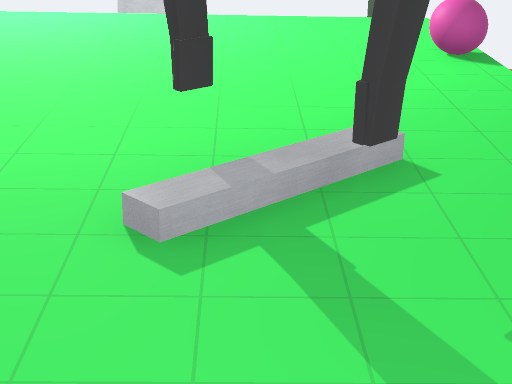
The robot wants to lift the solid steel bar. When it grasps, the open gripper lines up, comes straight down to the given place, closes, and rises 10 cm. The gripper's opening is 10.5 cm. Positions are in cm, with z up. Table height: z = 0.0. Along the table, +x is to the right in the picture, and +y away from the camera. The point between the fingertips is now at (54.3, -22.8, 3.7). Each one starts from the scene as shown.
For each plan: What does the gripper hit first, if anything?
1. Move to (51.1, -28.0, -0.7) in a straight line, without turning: The table
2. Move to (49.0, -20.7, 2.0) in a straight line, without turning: Nothing
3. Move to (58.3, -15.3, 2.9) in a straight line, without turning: Nothing
